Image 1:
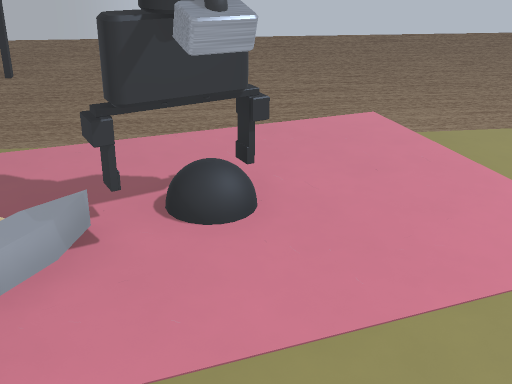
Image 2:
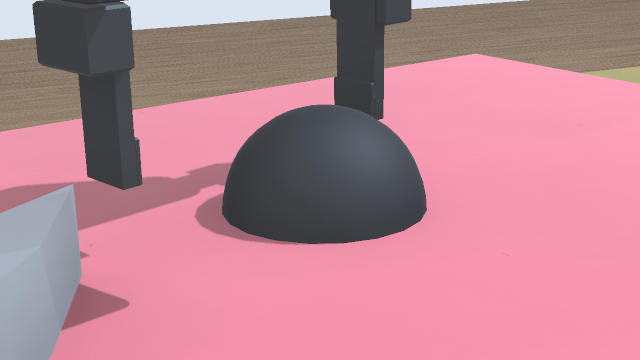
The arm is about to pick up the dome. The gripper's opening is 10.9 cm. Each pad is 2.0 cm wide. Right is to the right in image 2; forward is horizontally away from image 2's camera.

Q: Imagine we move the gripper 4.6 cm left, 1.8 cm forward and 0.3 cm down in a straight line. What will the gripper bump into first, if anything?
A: Nothing
